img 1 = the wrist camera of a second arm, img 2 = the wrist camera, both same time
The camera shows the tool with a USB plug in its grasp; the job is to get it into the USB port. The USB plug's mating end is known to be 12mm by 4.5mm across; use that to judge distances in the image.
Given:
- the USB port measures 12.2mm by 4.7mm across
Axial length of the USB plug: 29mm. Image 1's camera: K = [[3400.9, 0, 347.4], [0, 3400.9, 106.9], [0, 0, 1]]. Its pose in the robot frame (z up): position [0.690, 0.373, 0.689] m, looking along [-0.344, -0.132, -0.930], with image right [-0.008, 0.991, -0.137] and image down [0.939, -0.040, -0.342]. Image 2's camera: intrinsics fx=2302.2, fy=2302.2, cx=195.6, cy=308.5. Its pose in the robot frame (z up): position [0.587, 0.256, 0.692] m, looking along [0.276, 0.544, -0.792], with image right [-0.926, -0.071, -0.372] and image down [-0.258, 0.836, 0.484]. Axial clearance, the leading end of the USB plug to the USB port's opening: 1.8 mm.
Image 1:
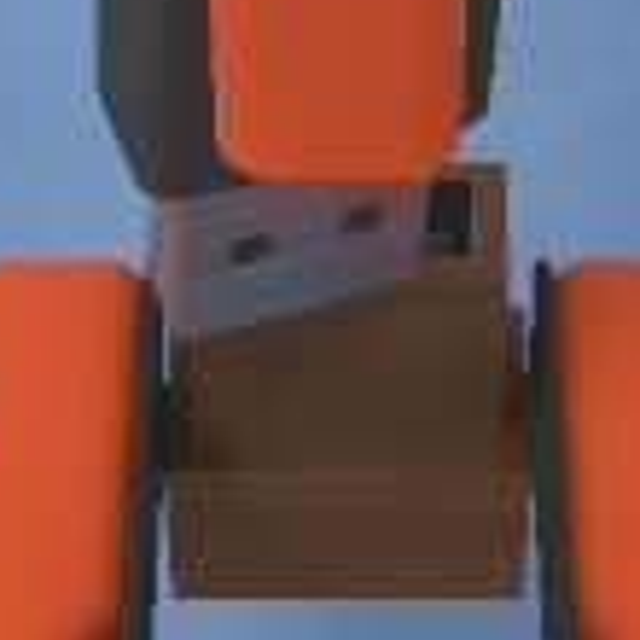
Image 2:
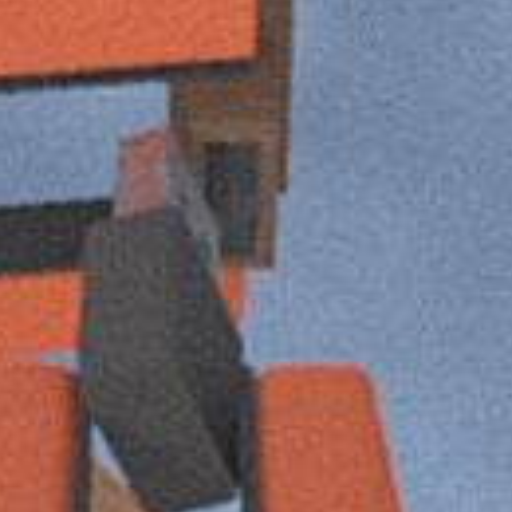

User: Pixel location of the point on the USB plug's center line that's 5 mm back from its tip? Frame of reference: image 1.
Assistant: (288, 207)
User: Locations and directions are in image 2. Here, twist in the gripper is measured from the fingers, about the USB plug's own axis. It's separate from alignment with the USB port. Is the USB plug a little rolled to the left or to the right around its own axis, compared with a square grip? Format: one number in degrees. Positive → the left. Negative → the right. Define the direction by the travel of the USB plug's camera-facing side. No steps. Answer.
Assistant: 20.7
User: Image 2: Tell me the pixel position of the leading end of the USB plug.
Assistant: (169, 185)
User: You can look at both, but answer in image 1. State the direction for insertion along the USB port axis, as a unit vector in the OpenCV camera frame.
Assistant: [0.00, 0.68, 0.73]
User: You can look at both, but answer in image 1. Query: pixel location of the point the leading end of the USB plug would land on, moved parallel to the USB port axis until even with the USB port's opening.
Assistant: (284, 301)
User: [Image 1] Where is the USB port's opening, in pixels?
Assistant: (347, 218)
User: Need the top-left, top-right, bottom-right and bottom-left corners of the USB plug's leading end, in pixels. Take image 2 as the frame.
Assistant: (116, 137), (169, 123), (220, 231), (169, 244)
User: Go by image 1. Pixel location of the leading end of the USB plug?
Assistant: (284, 276)
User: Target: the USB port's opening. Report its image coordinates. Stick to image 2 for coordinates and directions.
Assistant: (231, 201)
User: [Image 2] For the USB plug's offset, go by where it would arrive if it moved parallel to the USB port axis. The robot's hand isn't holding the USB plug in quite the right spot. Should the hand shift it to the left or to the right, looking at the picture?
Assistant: It should shift it to the right.
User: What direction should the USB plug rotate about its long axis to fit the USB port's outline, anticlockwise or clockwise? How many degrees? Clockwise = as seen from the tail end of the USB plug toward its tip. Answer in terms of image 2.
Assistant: 20.6° clockwise
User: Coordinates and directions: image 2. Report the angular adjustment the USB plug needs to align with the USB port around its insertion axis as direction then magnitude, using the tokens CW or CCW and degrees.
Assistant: CW 20.6
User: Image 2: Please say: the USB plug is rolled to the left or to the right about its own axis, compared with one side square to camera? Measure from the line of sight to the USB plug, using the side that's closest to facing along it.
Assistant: Left
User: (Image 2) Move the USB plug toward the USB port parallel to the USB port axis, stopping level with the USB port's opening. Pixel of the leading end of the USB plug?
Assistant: (169, 172)
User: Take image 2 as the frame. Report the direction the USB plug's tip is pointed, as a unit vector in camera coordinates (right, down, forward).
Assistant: [0.01, -0.68, 0.73]
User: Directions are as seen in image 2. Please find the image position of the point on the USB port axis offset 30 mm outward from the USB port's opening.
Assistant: (239, 452)
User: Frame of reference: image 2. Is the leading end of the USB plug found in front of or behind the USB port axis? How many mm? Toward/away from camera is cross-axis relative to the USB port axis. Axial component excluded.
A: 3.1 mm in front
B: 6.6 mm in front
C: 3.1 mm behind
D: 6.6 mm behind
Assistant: A
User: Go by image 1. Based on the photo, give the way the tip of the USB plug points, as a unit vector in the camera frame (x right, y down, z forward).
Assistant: [-0.05, 0.66, 0.75]
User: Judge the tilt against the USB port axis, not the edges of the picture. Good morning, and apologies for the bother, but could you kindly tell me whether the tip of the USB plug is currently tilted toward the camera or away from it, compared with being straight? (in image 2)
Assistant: Toward
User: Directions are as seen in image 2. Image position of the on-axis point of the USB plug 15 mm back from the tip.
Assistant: (164, 310)
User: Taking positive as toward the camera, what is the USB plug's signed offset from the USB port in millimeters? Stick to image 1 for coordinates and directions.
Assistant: +5.1 mm
